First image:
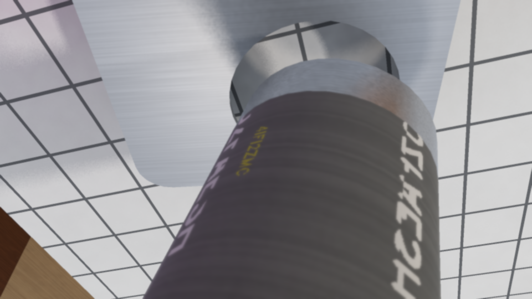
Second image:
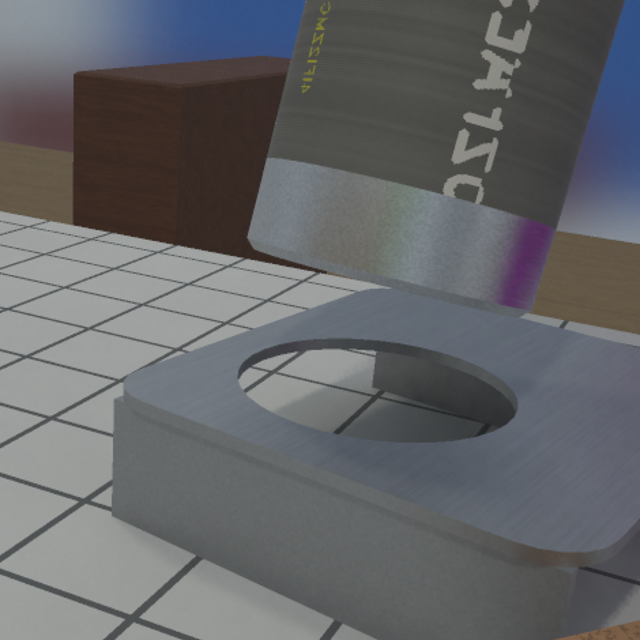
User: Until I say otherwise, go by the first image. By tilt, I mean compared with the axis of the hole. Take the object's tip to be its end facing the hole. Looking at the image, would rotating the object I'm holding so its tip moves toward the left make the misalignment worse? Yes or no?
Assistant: No
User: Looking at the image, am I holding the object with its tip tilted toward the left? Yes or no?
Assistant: No
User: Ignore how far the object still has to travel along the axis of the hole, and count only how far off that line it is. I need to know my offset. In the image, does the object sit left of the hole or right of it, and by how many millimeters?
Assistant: Right of it, 5 mm
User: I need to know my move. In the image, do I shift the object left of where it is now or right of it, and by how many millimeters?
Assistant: Left of it, 5 mm
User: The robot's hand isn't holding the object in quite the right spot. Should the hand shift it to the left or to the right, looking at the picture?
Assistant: It should shift it to the left.
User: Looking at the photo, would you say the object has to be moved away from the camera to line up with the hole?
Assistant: Yes
